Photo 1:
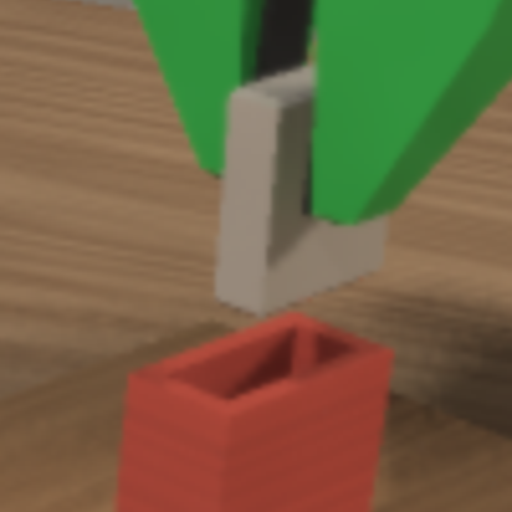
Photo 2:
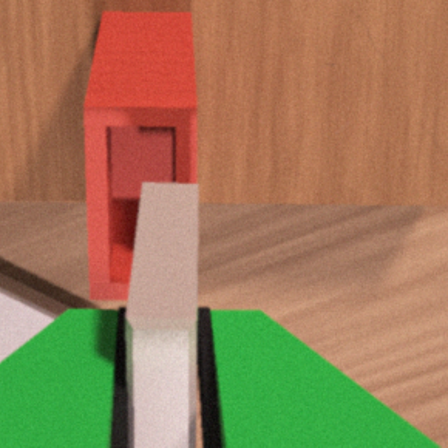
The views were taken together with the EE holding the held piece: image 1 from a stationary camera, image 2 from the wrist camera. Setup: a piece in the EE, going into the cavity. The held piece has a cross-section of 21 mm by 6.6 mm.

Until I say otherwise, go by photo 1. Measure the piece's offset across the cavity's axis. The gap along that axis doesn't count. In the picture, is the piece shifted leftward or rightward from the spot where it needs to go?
It's shifted rightward.
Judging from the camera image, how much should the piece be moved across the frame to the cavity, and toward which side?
2.9 mm toward the left
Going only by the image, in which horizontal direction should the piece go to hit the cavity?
Leftward
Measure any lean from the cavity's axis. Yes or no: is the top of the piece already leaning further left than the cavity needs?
yes
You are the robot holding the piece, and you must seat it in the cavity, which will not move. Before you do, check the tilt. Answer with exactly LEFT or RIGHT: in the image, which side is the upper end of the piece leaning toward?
LEFT
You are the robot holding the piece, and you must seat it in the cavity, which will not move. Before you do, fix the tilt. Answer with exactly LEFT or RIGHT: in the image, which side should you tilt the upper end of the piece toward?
RIGHT
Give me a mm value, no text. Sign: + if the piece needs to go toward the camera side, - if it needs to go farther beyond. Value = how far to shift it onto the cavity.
-2.6
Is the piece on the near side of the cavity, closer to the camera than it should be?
Yes
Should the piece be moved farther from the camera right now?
Yes
